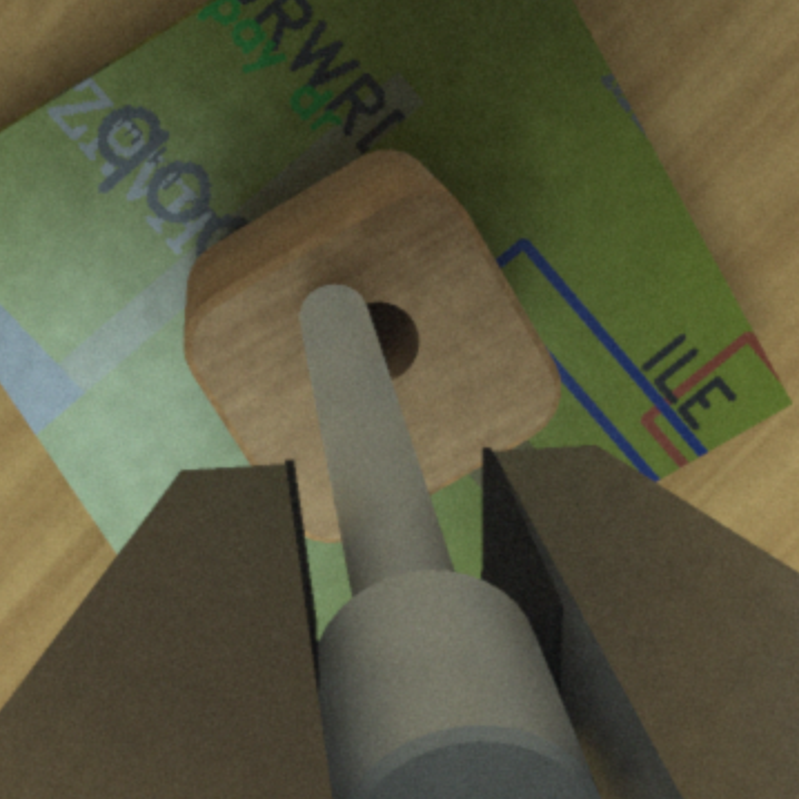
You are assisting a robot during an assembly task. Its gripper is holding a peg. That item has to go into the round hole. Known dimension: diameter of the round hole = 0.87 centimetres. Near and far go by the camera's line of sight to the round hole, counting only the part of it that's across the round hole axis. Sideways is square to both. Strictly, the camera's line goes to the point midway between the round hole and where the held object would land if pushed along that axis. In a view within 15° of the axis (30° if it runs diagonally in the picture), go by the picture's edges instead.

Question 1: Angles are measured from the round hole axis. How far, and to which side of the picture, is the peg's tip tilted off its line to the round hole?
2° to the right

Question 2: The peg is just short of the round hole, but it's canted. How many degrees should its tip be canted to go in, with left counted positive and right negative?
+2°

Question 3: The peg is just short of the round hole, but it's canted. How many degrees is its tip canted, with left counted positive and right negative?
-2°

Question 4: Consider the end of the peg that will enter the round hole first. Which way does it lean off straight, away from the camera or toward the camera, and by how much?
Toward the camera, 5°

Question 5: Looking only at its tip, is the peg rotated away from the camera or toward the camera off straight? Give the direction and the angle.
Toward the camera, 5°

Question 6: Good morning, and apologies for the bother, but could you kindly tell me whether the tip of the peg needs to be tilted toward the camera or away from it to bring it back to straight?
Away

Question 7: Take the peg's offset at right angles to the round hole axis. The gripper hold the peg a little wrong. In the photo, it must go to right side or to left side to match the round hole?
Right side

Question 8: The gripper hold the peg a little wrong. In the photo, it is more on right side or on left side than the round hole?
Left side

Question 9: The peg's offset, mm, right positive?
-3 mm

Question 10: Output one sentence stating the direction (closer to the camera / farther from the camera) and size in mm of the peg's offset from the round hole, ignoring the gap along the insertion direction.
The peg is 6 mm closer to the camera.
